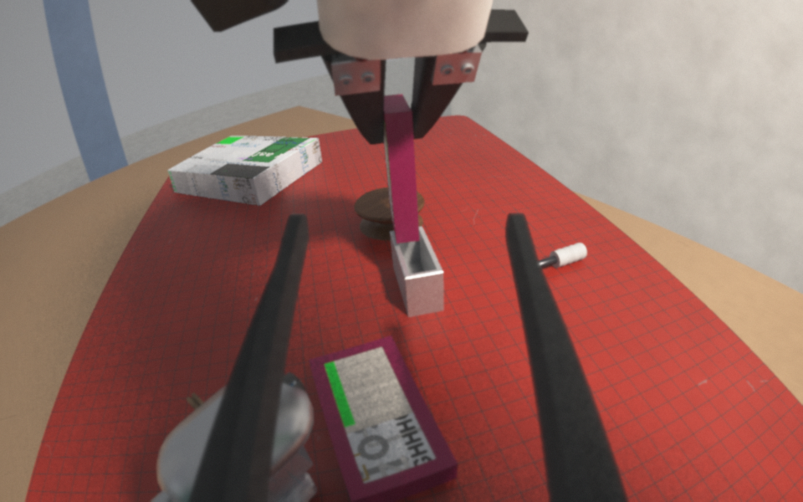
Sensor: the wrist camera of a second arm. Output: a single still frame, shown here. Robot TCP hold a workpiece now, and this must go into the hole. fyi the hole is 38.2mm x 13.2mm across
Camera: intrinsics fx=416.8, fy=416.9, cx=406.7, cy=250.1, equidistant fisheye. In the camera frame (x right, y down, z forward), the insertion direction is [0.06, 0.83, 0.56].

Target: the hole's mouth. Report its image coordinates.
[414, 249]

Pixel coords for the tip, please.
[403, 224]

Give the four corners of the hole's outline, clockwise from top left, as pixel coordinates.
[394, 232], [418, 228], [437, 269], [409, 274]

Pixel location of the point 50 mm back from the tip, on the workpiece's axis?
[396, 135]

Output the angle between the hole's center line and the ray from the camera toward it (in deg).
56 degrees

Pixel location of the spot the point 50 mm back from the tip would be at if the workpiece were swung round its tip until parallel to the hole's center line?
[396, 135]

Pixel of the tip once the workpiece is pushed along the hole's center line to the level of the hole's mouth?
[404, 228]

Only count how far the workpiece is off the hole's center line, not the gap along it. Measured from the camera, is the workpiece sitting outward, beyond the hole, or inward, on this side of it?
Outward

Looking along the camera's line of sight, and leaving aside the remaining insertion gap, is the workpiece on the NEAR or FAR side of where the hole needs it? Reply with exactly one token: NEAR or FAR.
FAR

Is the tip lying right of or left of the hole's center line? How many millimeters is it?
left, 4.5 mm

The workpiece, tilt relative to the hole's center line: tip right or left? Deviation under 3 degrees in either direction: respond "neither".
neither

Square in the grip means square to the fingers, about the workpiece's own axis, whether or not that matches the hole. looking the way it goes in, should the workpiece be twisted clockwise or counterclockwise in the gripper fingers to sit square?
counterclockwise

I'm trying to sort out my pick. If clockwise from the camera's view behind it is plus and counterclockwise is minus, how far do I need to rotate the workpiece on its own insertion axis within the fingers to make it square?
-4°

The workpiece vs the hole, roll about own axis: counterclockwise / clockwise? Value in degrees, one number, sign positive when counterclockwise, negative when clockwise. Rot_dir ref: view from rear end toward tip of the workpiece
-4

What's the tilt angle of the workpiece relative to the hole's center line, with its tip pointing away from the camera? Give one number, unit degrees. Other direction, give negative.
0

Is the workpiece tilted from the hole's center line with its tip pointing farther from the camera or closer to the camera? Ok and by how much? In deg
0 degrees
